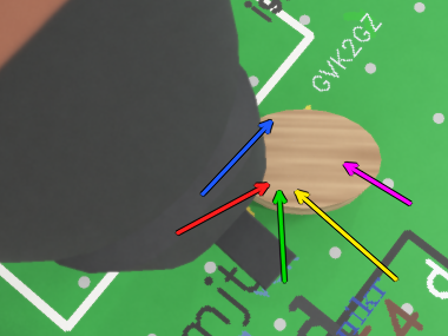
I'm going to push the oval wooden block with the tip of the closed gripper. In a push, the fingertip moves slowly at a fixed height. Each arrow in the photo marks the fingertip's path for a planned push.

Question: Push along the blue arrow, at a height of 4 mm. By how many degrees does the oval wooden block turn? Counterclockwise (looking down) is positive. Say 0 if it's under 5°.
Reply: -44
